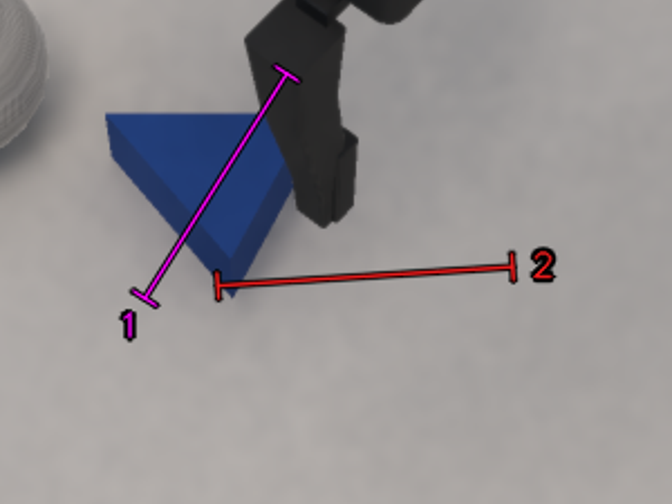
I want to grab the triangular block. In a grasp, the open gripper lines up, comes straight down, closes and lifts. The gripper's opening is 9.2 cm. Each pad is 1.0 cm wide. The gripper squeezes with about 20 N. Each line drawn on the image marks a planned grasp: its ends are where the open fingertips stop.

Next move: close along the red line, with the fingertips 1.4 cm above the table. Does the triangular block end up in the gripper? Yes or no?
No
